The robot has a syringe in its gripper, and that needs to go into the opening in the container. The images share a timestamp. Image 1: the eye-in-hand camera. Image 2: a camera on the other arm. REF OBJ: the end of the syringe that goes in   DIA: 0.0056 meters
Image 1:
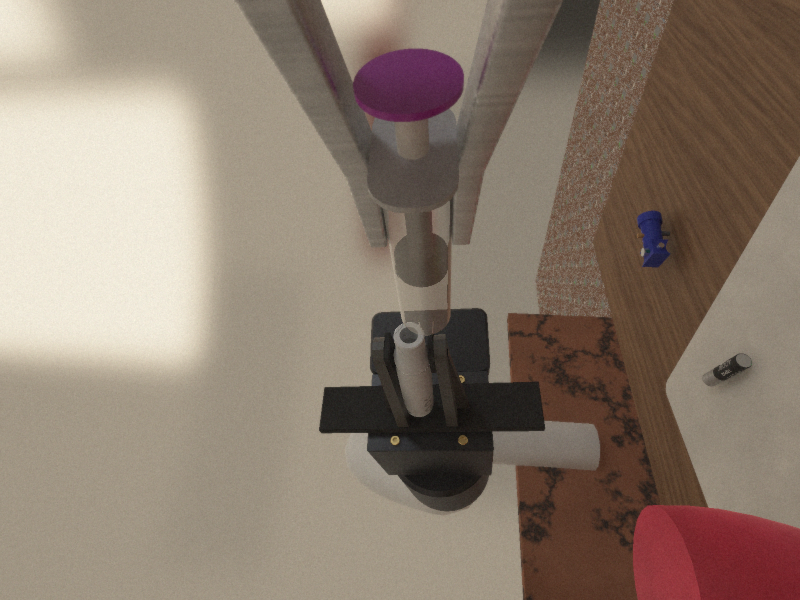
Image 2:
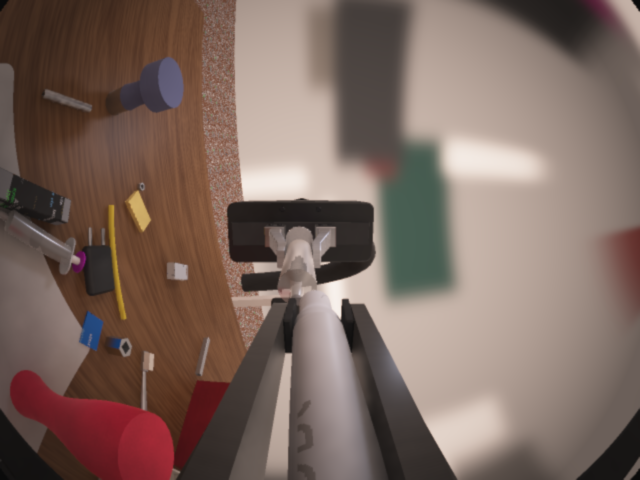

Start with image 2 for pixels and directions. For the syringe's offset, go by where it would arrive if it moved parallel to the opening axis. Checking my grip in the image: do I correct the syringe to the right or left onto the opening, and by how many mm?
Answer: Right, 6.6 mm

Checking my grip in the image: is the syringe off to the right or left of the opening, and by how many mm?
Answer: Left, 6.6 mm

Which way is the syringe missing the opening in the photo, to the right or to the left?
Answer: It's missing it to the left.
